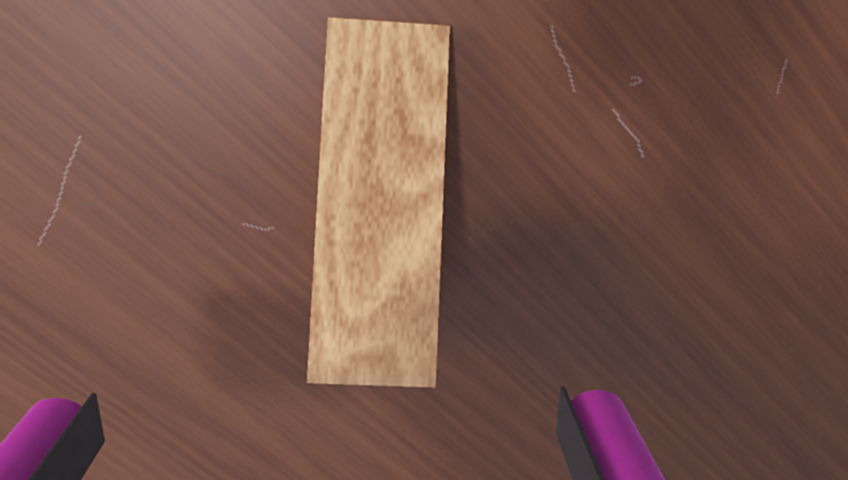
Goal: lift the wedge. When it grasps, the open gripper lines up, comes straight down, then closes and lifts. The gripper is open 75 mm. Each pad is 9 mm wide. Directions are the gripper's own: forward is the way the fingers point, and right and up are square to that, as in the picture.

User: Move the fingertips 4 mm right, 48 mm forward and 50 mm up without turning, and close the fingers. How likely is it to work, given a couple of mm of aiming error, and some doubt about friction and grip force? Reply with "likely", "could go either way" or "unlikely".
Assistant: likely

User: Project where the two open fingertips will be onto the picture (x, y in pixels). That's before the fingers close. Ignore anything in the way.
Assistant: (177, 65) and (543, 68)
